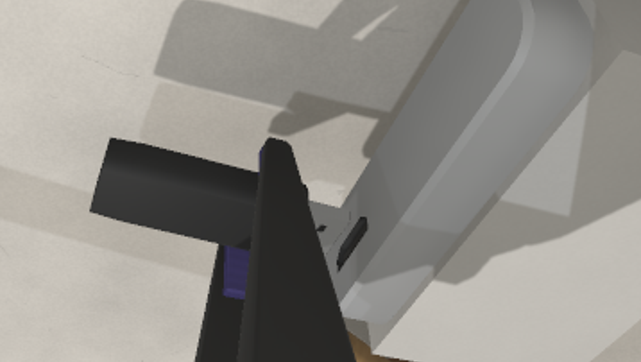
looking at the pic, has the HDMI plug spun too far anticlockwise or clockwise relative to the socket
clockwise

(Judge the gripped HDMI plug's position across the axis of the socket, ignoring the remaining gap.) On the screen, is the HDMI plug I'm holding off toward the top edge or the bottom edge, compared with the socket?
top
